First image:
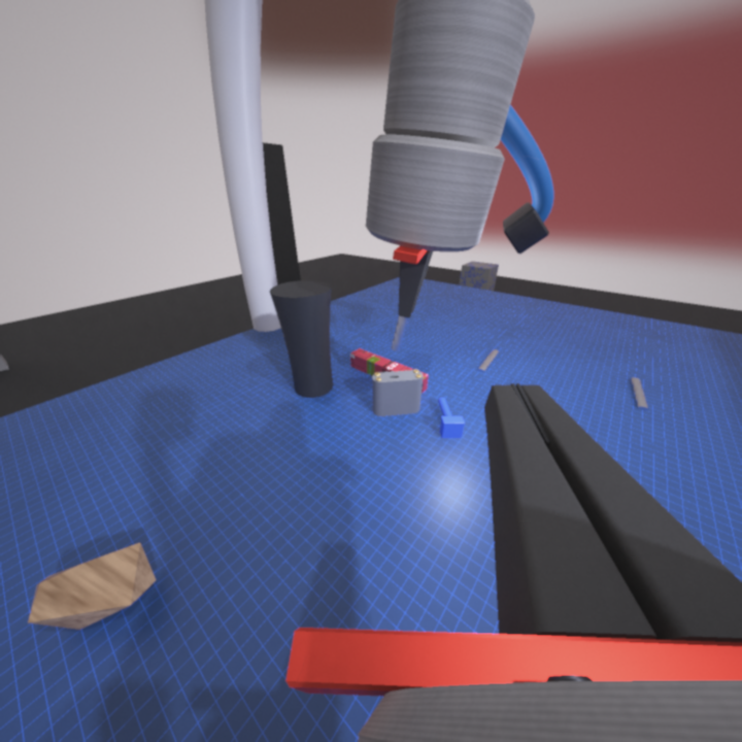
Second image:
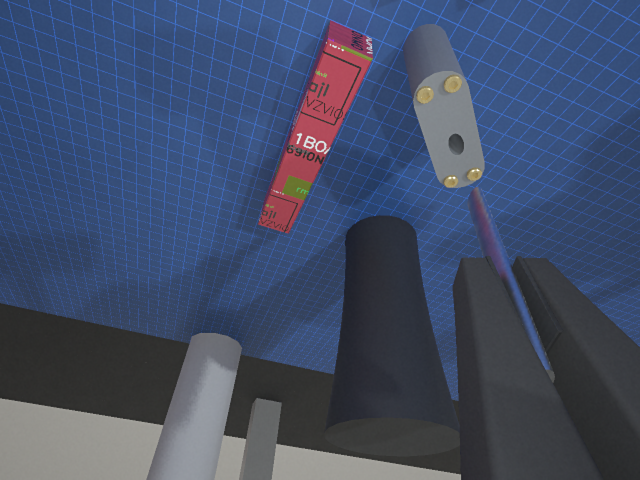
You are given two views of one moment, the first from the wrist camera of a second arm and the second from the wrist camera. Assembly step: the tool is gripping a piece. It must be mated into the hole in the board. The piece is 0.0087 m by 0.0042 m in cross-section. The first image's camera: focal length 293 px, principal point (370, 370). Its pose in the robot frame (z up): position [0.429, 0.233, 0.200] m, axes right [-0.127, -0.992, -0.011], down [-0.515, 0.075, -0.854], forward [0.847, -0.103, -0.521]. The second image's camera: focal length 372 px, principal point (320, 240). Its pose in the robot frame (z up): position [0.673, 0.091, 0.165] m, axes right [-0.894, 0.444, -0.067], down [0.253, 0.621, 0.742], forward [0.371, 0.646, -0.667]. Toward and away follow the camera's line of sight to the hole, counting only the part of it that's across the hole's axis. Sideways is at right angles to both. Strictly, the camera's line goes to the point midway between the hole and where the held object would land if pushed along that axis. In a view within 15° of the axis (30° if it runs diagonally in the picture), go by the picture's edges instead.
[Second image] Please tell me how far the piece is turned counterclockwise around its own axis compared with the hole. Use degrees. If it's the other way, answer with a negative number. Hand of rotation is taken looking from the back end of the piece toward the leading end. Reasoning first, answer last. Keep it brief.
Across its leading end, its midline runs from (468, 198) to (481, 199)
Matched to the hole, that would run from (468, 200) to (481, 196)
So it's rolled about 25° clockwise
So: -25

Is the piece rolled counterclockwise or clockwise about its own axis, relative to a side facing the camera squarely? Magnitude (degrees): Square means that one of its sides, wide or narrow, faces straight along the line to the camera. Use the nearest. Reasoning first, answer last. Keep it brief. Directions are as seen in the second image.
Across its leading end, its midline runs from (468, 198) to (481, 199)
Square to the camera, that would run from (468, 200) to (481, 196)
So it's rolled about 29° clockwise
So: Clockwise, 29 deg

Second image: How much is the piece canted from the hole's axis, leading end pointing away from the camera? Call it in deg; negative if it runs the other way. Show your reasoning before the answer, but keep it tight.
If it were straight, the piece would be seen about 44° from end-on
It's seen about 33° from end-on
Its back end leans 44 - 33 = 11° towards the camera, so its leading end points away from the camera
So: 11
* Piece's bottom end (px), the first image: (395, 349)
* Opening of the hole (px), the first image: (393, 376)
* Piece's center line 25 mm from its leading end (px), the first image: (401, 325)
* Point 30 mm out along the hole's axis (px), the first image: (394, 350)
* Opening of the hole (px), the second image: (456, 144)
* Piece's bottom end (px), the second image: (475, 198)
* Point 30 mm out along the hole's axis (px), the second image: (472, 198)
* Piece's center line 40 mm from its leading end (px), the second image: (505, 285)
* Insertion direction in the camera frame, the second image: [0.07, -0.74, 0.67]
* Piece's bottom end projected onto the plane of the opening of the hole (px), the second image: (457, 144)
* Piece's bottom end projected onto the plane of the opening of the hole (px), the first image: (394, 377)
